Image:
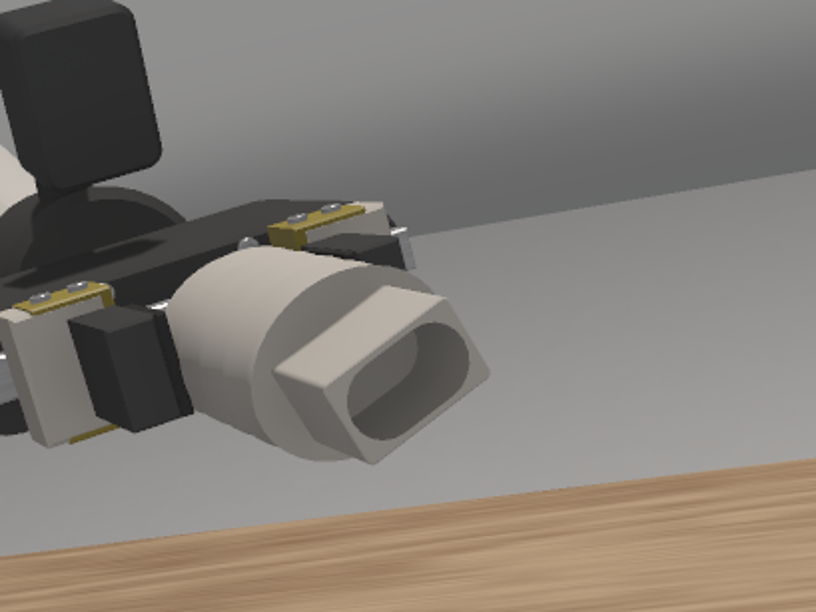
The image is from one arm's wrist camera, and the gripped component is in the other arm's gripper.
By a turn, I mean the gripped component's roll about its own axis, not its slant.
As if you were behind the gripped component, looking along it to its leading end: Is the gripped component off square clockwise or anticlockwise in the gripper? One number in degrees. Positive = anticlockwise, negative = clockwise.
-18
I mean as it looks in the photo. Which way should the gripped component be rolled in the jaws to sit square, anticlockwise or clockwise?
clockwise
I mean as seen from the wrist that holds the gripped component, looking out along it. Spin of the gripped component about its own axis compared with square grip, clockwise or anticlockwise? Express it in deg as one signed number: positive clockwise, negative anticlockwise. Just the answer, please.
+18
